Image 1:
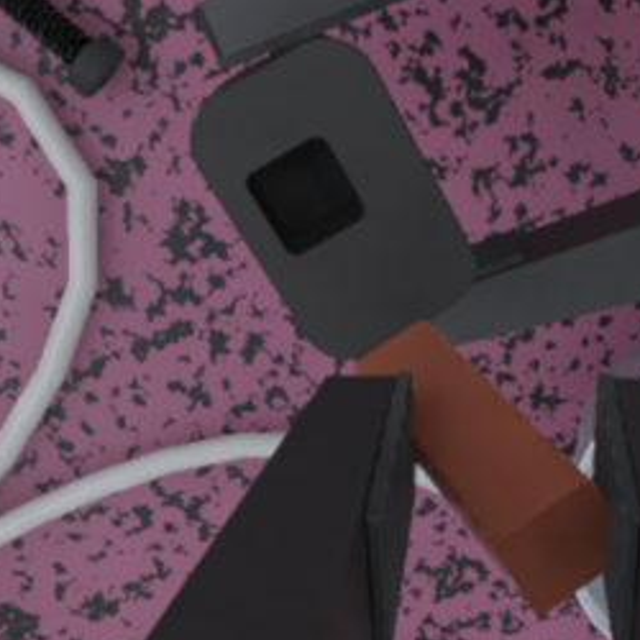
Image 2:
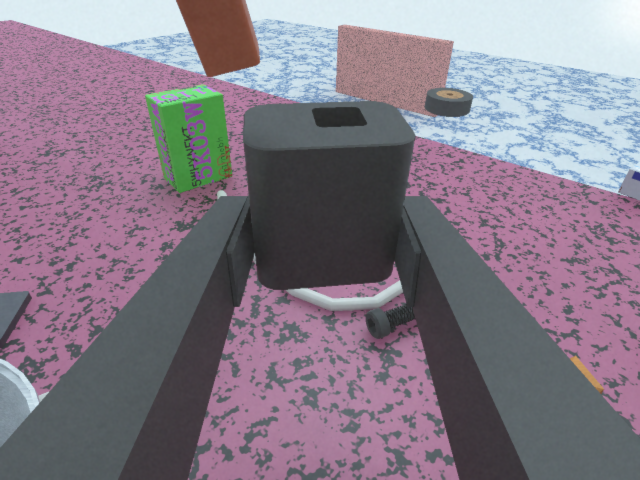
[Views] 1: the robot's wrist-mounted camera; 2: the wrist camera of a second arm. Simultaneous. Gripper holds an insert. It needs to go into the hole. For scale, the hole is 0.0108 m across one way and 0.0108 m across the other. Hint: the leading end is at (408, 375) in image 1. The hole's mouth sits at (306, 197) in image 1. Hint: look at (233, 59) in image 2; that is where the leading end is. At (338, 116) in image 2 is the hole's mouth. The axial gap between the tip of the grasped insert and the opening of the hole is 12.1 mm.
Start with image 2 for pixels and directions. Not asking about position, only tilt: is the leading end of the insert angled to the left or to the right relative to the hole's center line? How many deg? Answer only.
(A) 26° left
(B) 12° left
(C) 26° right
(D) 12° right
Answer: D
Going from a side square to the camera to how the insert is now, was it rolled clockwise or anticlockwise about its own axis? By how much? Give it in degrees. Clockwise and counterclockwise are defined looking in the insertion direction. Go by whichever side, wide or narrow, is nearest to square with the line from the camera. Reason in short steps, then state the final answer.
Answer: Across its leading end, its midline runs from (207, 65) to (259, 52)
Square to the camera, that would run from (207, 67) to (258, 51)
So it's rolled about 8° clockwise
Answer: Clockwise, 8°
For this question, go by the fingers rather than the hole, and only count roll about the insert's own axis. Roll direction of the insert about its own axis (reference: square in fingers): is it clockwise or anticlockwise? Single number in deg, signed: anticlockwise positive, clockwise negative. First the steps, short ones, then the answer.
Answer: Across its leading end, its midline runs from (207, 65) to (259, 52)
Square in the fingers, that would run from (210, 60) to (257, 58)
So it's rolled about 26° anticlockwise
Answer: 26
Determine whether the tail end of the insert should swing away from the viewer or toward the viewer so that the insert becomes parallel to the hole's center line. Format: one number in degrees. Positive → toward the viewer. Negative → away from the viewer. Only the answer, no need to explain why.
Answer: -10
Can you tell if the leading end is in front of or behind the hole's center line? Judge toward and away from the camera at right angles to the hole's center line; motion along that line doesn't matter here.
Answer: In front
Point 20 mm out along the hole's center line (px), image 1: (311, 227)
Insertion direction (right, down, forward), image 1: [-0.20, -0.40, 0.90]
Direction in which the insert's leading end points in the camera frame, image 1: [-0.43, -0.47, 0.77]
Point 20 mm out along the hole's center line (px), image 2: (343, 12)
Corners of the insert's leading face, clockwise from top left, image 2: (208, 54), (258, 41), (260, 64), (206, 78)
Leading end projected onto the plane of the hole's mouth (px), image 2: (239, 120)
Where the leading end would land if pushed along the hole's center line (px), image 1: (397, 346)
